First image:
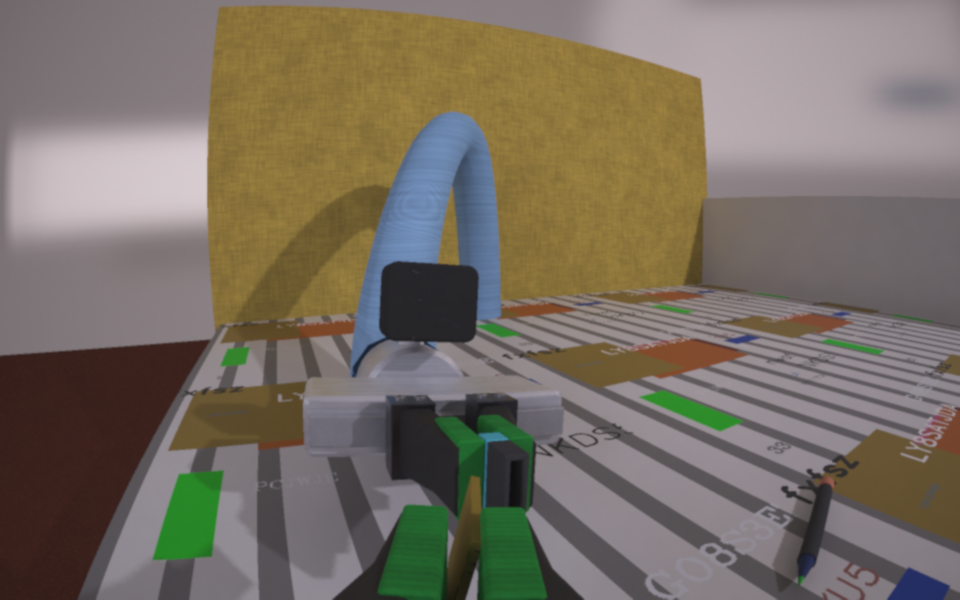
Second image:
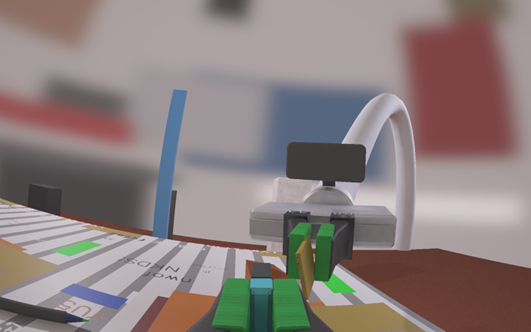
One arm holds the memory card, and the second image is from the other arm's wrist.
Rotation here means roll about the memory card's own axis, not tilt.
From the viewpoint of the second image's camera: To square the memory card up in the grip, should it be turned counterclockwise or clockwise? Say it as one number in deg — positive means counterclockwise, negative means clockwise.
-12.2

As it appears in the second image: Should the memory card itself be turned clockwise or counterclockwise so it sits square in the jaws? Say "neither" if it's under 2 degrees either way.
clockwise

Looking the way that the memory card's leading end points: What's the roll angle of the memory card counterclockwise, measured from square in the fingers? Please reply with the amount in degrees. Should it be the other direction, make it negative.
-12.2

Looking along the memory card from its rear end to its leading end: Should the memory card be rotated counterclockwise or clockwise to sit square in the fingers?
counterclockwise

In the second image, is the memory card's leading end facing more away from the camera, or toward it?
toward
